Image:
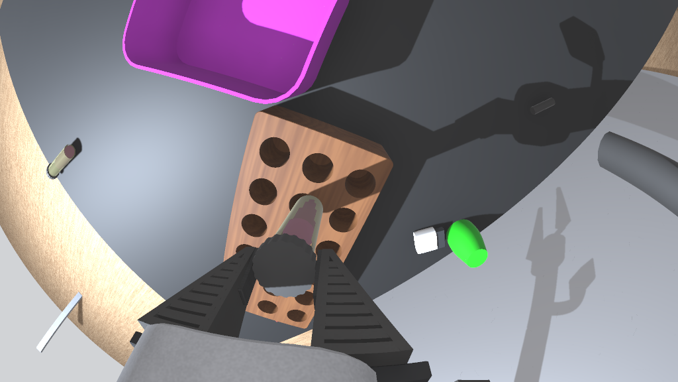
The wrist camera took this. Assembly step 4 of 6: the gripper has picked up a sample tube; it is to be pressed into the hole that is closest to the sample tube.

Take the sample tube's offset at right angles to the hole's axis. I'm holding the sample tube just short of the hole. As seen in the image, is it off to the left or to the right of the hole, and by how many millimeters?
To the right, 4.7 mm

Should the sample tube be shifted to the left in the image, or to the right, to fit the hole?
It should be shifted to the left.

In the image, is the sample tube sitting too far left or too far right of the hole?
Right

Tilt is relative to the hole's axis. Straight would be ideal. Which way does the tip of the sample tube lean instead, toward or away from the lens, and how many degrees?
Away from the lens, 12.6°

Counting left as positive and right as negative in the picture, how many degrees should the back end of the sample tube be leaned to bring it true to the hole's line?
-3.3°

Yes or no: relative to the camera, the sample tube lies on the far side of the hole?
No

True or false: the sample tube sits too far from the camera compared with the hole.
False

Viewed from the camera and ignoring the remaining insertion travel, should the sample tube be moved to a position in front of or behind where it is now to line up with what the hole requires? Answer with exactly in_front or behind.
behind
